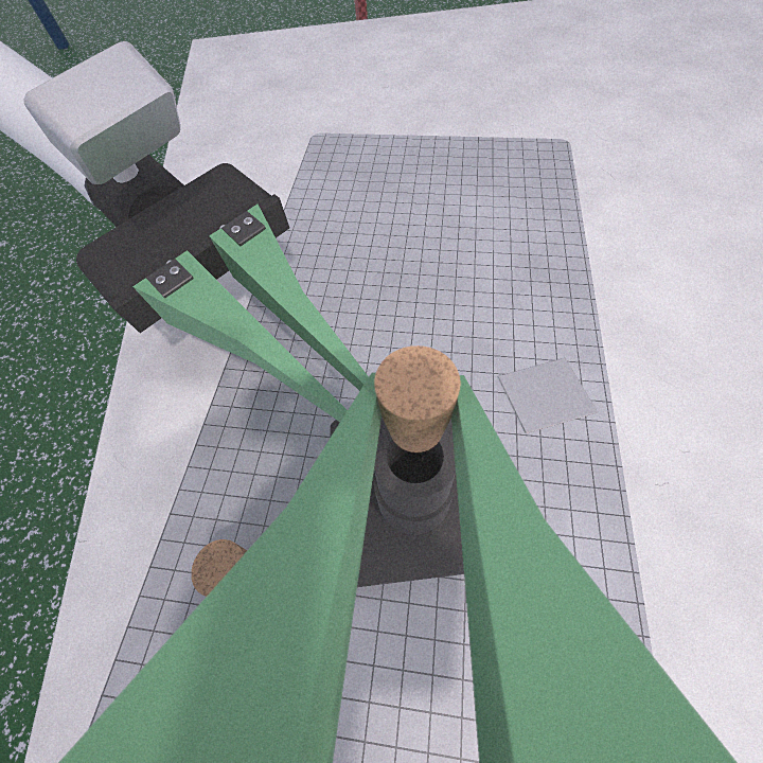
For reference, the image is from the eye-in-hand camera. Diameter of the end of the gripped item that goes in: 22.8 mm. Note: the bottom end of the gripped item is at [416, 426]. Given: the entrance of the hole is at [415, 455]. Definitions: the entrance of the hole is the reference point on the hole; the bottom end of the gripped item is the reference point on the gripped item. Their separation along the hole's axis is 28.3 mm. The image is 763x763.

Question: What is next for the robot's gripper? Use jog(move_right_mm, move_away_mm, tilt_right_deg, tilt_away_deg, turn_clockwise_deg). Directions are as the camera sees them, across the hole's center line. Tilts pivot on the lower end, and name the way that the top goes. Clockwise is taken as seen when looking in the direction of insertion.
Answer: jog(-0.1, -0.1, 0, 0, 0)
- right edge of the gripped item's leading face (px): [443, 427]
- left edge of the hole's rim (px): [386, 453]
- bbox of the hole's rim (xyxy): [386, 428, 443, 483]
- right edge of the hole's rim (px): [443, 456]
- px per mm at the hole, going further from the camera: 2.4
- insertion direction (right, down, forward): [0.05, 0.51, 0.86]
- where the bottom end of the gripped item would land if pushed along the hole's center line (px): [415, 454]
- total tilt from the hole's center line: 0 degrees
